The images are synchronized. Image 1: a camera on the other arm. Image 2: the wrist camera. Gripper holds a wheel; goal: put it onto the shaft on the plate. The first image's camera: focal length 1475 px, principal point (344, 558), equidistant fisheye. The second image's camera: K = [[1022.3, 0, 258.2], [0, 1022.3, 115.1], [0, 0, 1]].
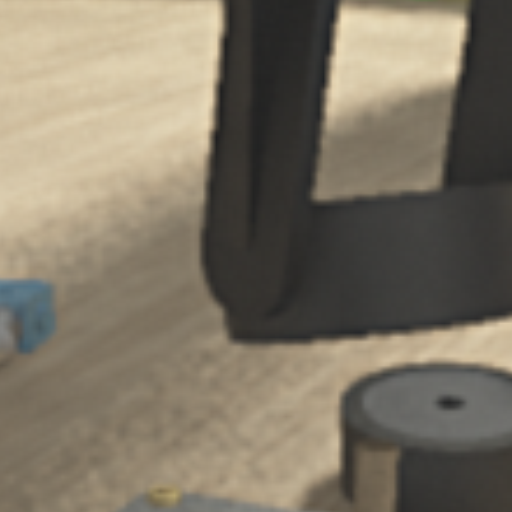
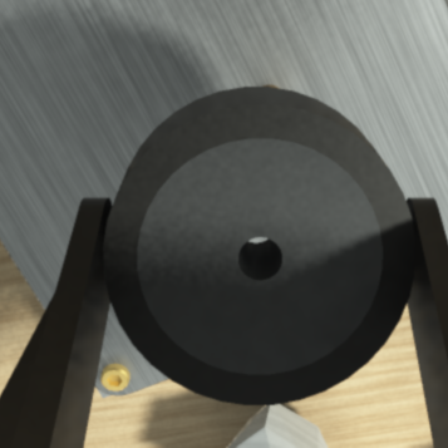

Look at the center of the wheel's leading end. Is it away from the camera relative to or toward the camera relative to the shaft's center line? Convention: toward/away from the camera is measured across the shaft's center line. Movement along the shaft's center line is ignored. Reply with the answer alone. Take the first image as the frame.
Toward
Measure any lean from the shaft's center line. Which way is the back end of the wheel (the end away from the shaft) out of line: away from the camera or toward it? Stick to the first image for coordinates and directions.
Away from the camera
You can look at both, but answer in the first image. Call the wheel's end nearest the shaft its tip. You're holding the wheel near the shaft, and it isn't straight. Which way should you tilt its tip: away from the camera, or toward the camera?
away
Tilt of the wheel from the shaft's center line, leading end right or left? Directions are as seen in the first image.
Right
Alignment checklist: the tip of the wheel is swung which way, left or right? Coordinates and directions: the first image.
right
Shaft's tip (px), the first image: (377, 445)
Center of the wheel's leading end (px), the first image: (381, 326)
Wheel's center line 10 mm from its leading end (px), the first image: (372, 243)
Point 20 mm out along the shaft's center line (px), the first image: (384, 289)
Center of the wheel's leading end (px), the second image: (256, 223)
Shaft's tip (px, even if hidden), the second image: (270, 160)
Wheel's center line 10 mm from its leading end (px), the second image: (258, 245)
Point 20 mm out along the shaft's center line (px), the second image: (272, 227)
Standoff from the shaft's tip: 16.0 mm
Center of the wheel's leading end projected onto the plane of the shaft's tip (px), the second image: (256, 170)
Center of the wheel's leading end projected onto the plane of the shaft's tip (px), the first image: (375, 452)
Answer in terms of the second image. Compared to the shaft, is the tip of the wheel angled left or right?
Left.
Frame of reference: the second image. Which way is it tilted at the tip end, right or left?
left
